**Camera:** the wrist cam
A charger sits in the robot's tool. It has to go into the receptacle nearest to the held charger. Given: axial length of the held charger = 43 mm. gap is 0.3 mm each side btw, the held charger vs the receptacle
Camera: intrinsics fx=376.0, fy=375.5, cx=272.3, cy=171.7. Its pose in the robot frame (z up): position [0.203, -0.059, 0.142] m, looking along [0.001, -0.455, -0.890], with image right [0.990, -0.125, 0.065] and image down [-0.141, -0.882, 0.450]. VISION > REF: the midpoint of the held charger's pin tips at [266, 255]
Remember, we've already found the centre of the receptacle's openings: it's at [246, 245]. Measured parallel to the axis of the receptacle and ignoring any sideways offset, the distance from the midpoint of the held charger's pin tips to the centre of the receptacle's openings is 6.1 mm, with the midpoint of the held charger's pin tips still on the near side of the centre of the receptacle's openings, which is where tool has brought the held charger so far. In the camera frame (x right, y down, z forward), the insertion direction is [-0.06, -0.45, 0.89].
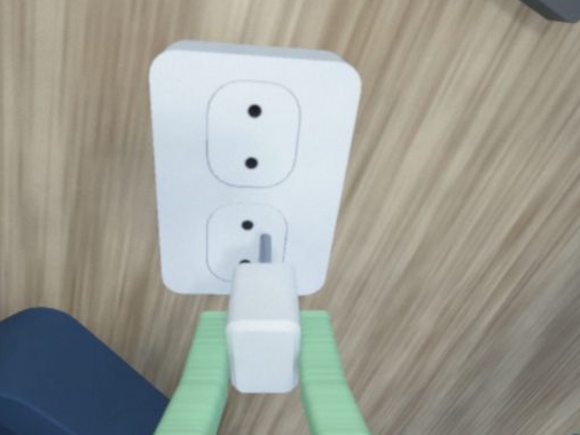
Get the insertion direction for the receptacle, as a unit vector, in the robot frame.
[0.00, 0.00, -1.00]
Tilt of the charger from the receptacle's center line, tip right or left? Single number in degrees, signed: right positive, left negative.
+4
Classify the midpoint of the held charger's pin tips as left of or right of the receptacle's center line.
right
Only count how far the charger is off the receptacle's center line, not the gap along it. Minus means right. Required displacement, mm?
7 mm
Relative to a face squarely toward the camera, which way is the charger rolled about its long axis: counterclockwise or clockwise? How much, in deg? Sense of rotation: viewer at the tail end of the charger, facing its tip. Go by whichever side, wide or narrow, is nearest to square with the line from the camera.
2° counterclockwise
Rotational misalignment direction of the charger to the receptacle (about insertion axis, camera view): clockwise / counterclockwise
counterclockwise
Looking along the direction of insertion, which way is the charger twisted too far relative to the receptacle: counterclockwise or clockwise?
counterclockwise
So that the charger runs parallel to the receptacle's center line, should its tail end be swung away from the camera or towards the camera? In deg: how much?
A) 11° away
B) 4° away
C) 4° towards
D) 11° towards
C
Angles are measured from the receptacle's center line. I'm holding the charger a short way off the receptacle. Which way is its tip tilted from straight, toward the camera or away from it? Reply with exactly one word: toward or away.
toward
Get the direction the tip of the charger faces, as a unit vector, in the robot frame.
[0.07, 0.07, -1.00]
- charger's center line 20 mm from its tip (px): [265, 298]
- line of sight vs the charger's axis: 44°
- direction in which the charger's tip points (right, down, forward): [0.00, -0.52, 0.86]
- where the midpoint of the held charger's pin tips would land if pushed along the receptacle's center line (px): [265, 245]
